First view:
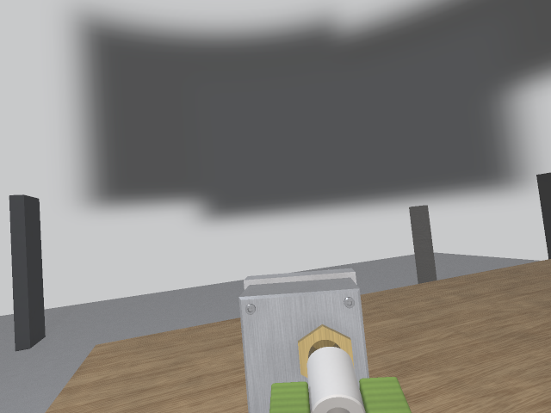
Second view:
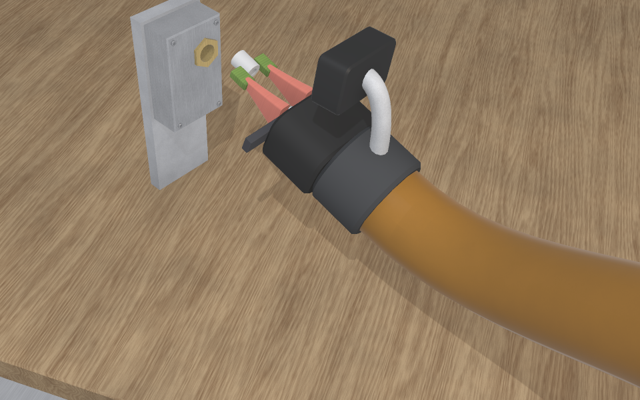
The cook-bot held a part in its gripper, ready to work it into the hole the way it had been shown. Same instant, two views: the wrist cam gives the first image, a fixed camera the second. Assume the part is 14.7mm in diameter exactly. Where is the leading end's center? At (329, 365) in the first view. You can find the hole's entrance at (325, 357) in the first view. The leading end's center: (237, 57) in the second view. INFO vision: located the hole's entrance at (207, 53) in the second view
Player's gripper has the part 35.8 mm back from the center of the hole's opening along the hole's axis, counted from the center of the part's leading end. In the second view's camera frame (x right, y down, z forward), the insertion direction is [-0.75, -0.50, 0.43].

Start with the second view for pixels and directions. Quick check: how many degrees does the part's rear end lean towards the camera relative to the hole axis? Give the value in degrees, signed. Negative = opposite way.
-14
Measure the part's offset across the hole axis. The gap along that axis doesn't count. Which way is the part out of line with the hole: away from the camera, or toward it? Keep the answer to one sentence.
It is out of line toward the camera.
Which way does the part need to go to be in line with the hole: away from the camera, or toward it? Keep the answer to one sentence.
It needs to go away from the camera.
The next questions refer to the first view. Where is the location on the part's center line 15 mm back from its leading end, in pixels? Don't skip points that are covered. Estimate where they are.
(336, 408)
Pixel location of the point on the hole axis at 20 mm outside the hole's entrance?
(329, 381)
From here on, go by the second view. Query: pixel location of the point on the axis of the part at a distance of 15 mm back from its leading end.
(250, 69)
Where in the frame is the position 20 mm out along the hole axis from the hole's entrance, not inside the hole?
(224, 63)
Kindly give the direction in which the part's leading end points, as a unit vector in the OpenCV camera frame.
[-0.70, -0.69, 0.18]
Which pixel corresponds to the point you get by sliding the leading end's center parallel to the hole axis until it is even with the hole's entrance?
(206, 39)
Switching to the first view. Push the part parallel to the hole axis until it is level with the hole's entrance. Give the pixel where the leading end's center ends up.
(322, 326)
